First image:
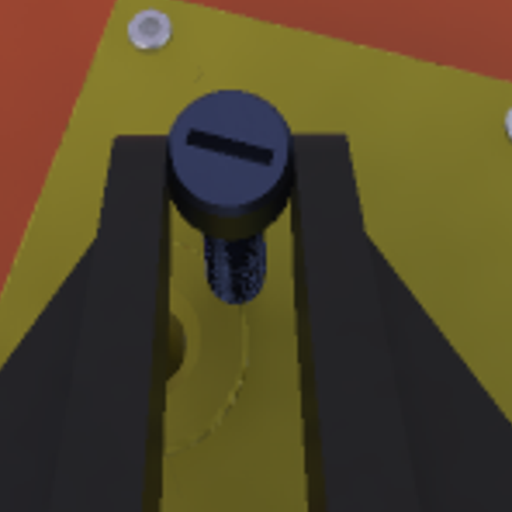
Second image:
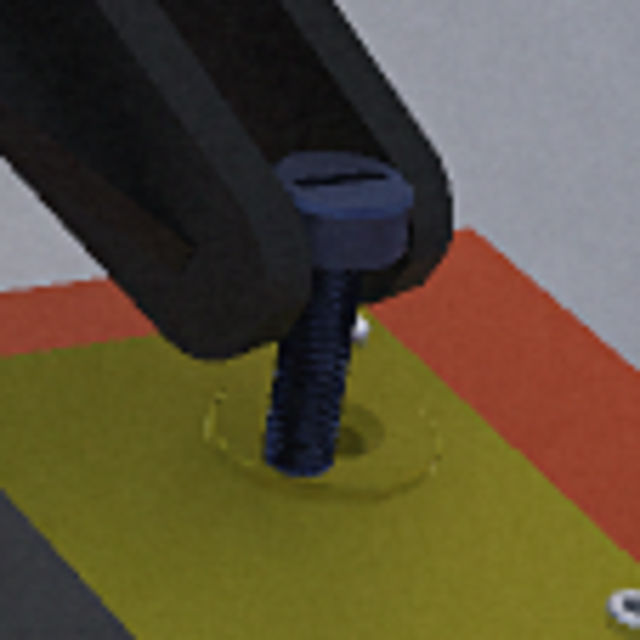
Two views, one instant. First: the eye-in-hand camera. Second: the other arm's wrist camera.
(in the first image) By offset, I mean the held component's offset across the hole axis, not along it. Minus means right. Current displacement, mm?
-9 mm
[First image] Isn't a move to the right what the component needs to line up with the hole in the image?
No
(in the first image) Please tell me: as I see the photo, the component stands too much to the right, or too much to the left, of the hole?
Too much to the right
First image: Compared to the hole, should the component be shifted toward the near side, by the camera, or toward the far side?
Toward the near side, 4 mm.
